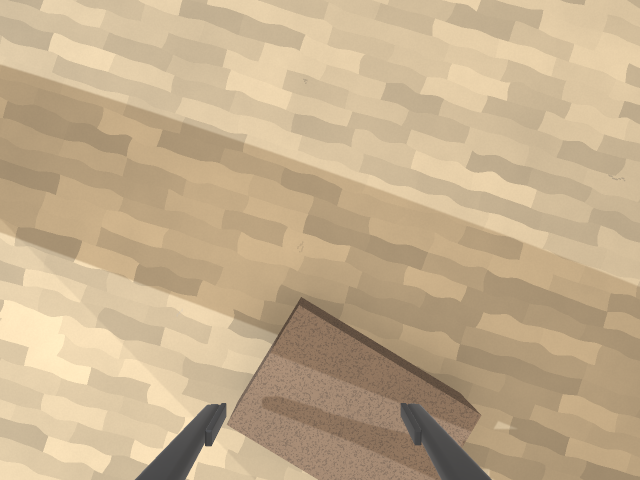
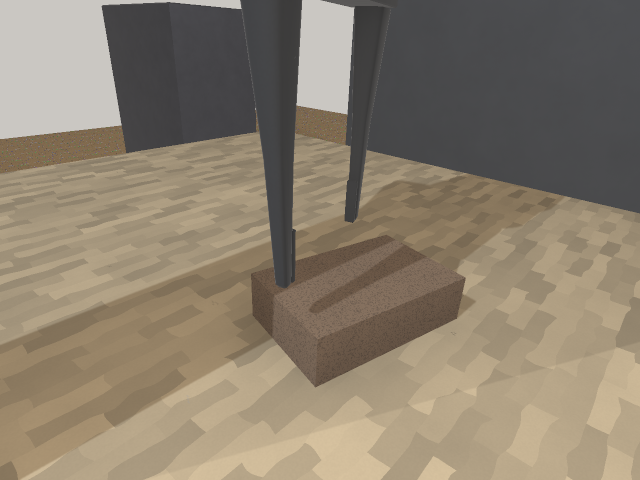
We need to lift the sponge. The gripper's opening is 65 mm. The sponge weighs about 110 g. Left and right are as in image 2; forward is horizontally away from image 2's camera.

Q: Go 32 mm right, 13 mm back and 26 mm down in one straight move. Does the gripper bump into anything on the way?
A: Yes
